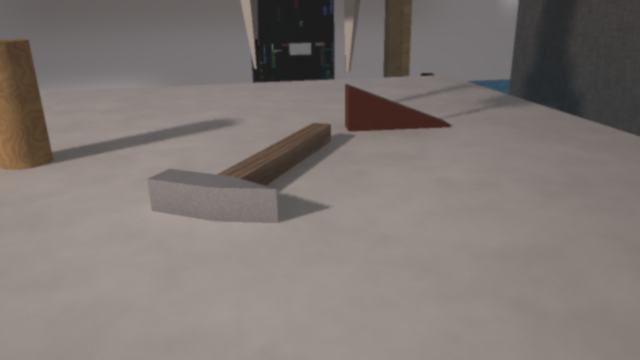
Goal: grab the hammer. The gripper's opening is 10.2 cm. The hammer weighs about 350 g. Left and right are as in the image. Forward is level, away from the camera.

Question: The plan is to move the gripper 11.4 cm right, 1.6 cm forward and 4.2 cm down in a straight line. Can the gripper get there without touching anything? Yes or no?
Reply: No
